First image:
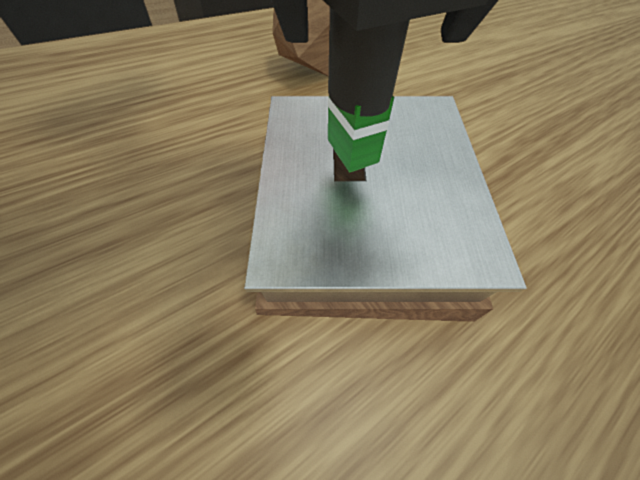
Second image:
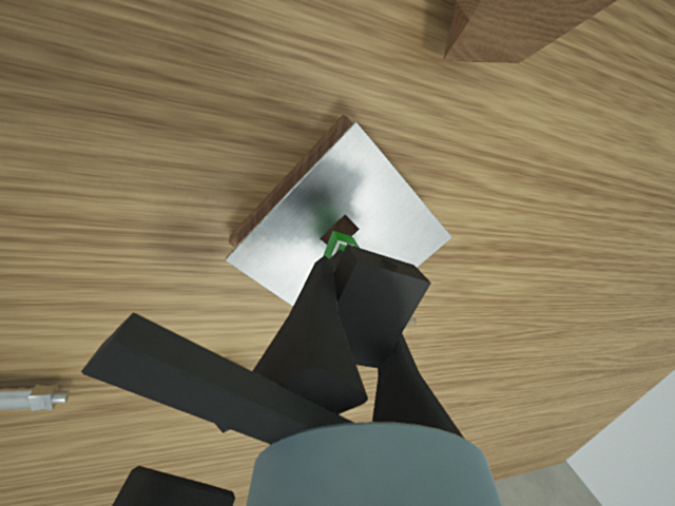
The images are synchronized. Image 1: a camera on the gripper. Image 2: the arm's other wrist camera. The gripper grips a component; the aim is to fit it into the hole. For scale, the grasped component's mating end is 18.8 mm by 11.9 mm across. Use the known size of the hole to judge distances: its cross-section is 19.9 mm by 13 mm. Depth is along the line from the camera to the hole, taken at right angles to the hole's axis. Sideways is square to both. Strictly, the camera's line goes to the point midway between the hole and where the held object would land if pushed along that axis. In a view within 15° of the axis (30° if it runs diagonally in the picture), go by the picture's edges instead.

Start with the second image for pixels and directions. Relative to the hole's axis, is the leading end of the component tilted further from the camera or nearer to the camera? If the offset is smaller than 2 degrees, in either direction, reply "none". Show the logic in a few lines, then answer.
Leading end at [336, 249]
50 mm back along its center line: [362, 303]
If it were straight, that would be at [358, 307]
The difference has a component of 2.3 px nearer to the camera
At about 2.03 px/mm, that's 2.3 / 2.03 = 1.1 mm
Its back end leans asin(1.1 / 50) = 1° that way, so its leading end points further from the camera
Answer: none
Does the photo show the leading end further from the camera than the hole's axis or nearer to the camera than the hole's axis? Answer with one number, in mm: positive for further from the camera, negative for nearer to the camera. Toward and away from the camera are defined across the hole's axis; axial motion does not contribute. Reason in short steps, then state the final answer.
The second image: leading end at [336, 249], hole at [339, 233]
The first image: leading end at [352, 152], hole at [349, 163]
Let g be the gap along the axis, d the offset away from the second image's camera, and s the offset to the right in the second image
s ≈ -5.0 mm
In the second image it looks 6.6 mm out along the axis: 0.44 g + 0.9 d + 0.03 s = 6.6
In the first image it looks 4.0 mm out along the axis: 0.71 g - 0.19 d + 0.68 s = 4.0
Solving: g = 11.0 mm, d = 2.1 mm
Answer: 2.1
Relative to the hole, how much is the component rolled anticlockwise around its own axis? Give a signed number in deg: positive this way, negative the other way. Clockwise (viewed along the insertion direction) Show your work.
Across its leading end, its midline runs from [330, 263] to [342, 234]
Matched to the hole, that would run from [324, 260] to [348, 237]
So it's rolled about 23° anticlockwise
Answer: 23
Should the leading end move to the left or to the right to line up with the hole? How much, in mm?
5.0 mm right
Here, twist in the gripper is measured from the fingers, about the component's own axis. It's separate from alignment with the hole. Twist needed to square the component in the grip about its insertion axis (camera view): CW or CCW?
CW
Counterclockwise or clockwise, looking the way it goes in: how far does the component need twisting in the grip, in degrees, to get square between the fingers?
clockwise, 23 degrees
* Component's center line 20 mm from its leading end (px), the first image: [358, 99]
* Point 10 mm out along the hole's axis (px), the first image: [351, 143]
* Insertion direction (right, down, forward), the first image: [0.00, 0.49, 0.87]
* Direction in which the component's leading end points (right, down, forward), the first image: [0.00, 0.53, 0.85]
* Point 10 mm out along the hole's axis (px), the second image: [343, 241]
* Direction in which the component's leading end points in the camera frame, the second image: [-0.20, -0.42, 0.88]
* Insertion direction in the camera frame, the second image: [-0.17, -0.46, 0.87]
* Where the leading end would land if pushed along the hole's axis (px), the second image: [333, 240]
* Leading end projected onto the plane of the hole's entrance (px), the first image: [349, 173]
